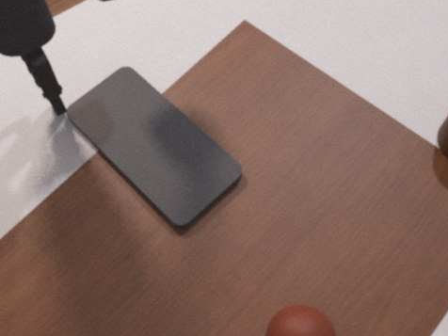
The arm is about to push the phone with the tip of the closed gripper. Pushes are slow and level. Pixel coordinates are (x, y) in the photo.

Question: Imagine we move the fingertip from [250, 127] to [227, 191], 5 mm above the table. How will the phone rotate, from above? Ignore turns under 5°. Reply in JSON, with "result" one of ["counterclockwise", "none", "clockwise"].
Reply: {"result": "clockwise"}
